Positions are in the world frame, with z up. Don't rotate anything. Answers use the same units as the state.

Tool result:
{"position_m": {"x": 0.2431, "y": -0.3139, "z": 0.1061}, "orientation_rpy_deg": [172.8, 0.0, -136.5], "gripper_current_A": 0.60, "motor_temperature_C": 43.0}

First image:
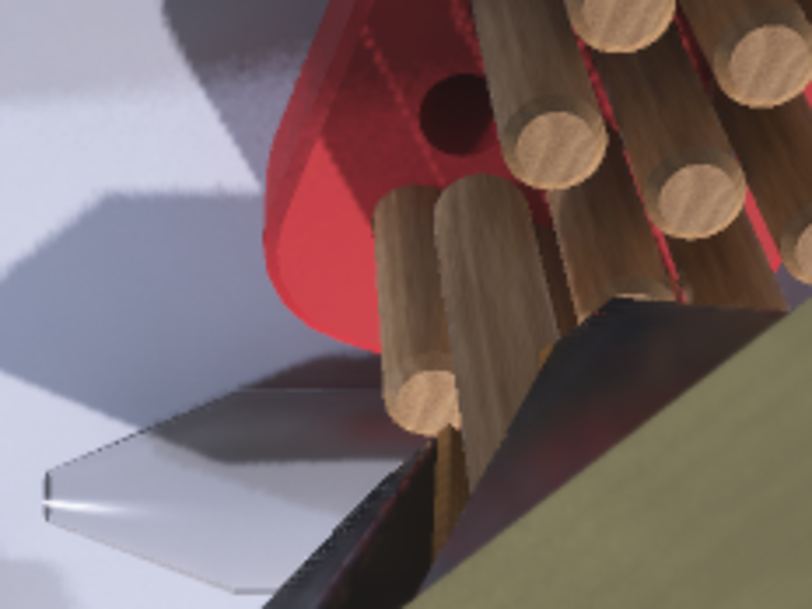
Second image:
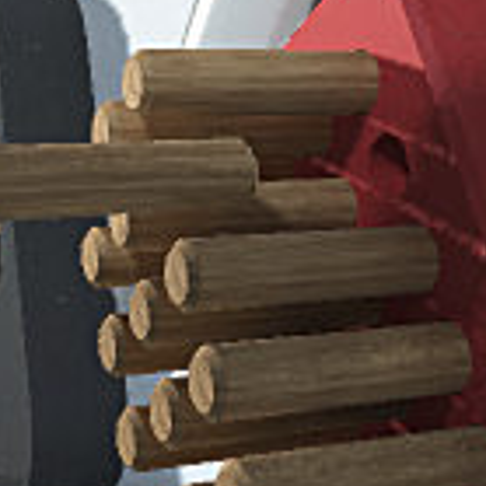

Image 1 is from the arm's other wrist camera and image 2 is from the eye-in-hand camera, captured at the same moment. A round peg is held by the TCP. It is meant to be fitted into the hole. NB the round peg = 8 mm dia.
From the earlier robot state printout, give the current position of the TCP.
{"x": 0.2431, "y": -0.3139, "z": 0.1061}
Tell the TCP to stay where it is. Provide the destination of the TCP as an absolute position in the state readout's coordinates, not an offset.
{"x": 0.2431, "y": -0.3139, "z": 0.1061}
